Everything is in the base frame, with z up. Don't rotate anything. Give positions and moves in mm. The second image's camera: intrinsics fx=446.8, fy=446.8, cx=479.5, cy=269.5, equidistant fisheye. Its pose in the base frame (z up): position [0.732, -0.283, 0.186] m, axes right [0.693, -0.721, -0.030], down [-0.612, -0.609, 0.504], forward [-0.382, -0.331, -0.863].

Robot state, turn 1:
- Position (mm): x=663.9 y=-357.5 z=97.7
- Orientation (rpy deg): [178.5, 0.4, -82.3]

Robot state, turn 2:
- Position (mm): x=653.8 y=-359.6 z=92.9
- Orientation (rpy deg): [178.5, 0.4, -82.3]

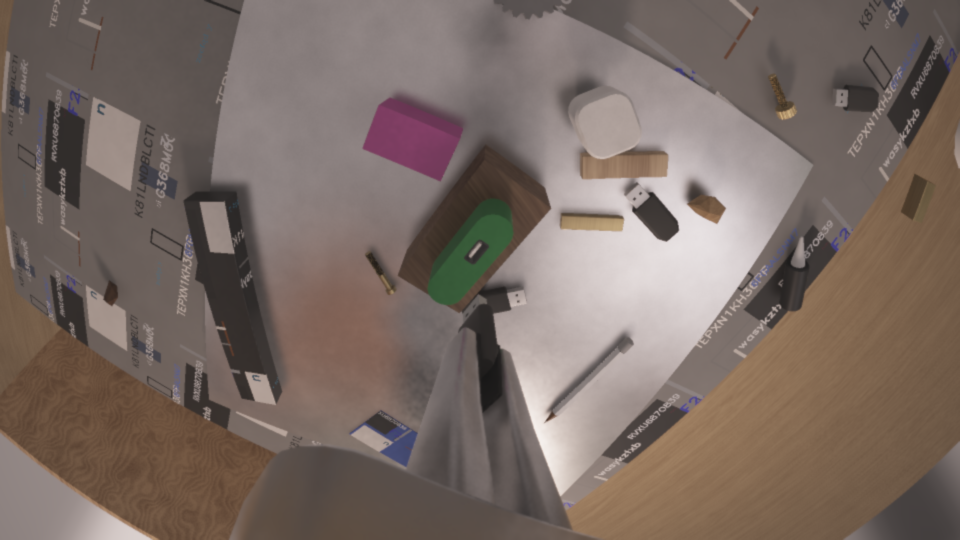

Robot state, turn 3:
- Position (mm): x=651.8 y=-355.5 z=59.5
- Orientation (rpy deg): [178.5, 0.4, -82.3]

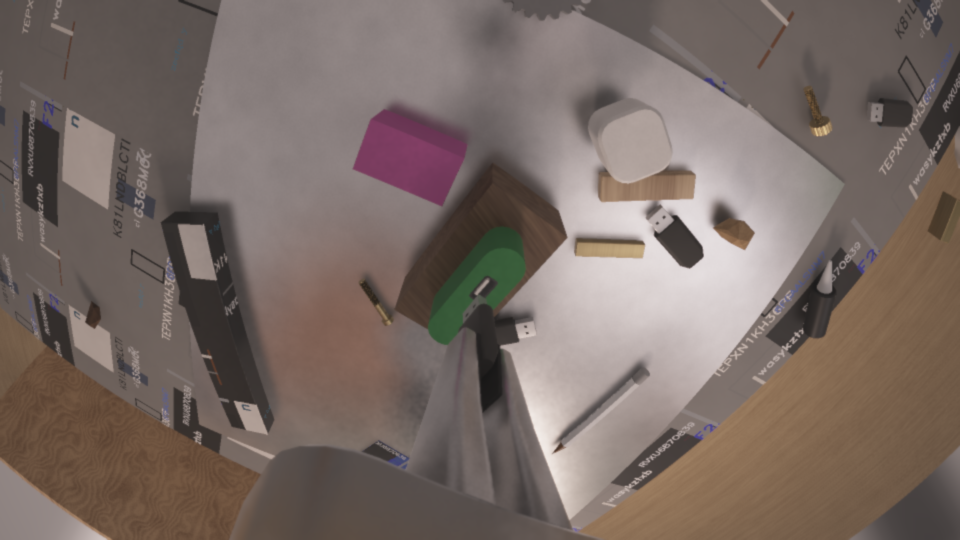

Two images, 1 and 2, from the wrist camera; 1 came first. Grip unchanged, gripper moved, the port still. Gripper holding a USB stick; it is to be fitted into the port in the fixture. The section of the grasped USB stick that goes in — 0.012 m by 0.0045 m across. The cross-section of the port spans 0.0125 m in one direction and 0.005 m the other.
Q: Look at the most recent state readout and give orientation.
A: [178.5, 0.4, -82.3]

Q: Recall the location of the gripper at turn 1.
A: x=663.9 y=-357.5 z=97.7
